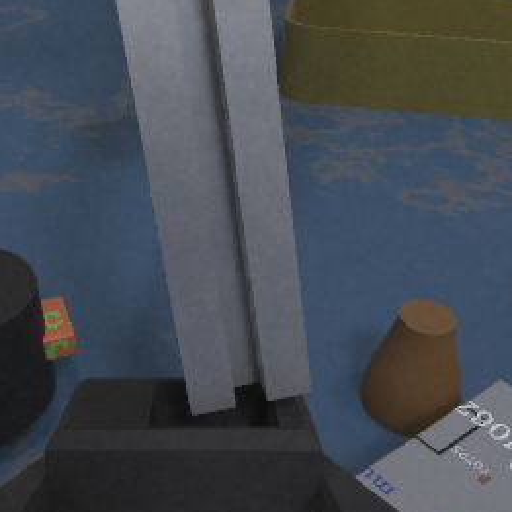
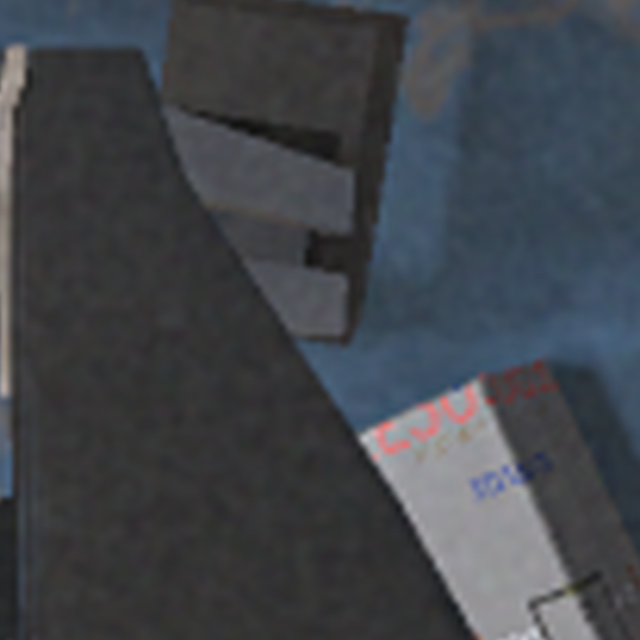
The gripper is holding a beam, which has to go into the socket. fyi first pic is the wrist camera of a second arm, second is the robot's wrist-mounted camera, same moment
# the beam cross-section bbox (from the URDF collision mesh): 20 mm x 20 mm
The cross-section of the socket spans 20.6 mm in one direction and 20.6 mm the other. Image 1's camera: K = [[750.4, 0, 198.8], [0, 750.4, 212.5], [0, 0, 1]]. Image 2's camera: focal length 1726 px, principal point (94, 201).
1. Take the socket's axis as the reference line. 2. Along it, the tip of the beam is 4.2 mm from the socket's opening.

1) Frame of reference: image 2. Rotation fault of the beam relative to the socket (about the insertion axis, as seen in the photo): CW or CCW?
CCW

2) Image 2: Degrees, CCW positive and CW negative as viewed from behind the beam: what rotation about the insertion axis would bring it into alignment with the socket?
-6.3°

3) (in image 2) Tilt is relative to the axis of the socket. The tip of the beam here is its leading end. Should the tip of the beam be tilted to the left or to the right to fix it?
The tip should be tilted to the left.

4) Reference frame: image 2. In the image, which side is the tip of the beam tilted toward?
Right

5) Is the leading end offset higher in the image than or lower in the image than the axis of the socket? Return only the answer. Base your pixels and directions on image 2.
lower

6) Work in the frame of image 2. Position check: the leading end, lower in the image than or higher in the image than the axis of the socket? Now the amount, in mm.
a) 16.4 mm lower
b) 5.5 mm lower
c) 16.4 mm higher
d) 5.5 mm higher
b

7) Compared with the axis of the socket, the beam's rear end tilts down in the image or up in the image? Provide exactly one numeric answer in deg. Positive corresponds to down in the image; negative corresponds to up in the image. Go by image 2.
-10.2

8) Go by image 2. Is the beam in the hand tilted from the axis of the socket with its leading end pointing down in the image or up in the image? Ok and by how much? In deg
down, 10.2 degrees

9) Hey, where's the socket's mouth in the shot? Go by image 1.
(212, 402)

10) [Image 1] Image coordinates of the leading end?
(241, 370)

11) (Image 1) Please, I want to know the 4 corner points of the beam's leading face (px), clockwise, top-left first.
(179, 352), (283, 331), (311, 392), (191, 416)

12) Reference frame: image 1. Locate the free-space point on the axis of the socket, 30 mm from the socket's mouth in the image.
(213, 228)

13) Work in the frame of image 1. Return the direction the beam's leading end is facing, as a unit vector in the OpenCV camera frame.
[0.14, 0.92, 0.36]

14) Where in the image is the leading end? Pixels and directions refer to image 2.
(272, 249)

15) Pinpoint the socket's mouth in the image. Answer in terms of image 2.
(249, 201)

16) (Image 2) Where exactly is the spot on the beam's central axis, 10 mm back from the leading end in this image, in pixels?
(242, 243)

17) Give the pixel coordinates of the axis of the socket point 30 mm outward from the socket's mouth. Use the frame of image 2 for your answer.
(209, 226)

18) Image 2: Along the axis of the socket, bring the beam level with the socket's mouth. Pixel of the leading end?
(276, 245)

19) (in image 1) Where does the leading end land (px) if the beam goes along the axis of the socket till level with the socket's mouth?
(240, 394)
